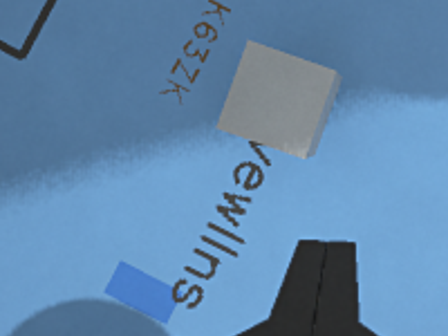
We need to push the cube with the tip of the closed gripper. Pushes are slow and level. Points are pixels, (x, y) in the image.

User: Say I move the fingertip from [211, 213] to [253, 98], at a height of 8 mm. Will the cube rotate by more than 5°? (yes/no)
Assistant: yes
